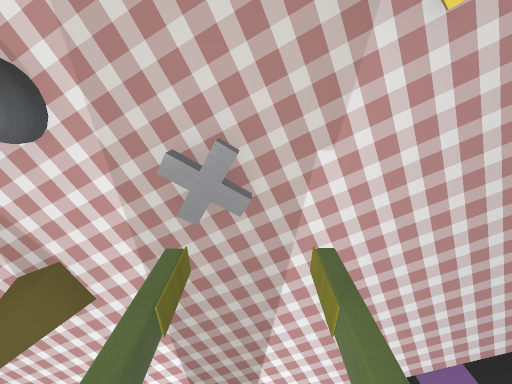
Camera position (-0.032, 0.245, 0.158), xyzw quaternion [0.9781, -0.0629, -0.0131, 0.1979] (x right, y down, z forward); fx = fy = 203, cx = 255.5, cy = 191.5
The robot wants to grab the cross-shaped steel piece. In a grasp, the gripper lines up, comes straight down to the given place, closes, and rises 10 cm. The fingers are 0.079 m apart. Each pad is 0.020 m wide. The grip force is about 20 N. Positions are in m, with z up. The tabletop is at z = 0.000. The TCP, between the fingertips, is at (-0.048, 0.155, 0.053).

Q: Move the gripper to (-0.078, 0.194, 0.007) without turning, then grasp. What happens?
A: It's held firmly, and lifts cleanly.

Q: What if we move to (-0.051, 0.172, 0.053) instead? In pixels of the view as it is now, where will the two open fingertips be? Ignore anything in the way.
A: (177, 237) and (305, 237)

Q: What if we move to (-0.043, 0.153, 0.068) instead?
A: (190, 278) and (325, 278)
